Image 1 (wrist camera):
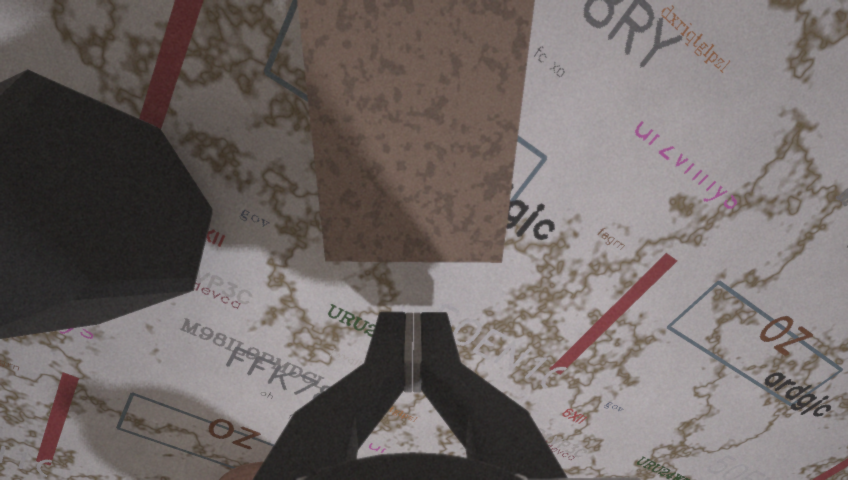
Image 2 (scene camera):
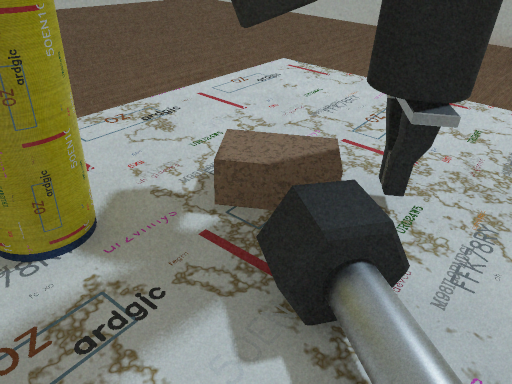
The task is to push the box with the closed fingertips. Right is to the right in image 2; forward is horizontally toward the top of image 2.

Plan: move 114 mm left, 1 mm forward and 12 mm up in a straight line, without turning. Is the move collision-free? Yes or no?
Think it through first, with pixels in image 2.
Path of the gripper's tip: (390, 185) to (213, 160)
Height above the table: 12 mm to 25 mm
After 30 mm, a finger hits the box at (336, 181).
Answer: No
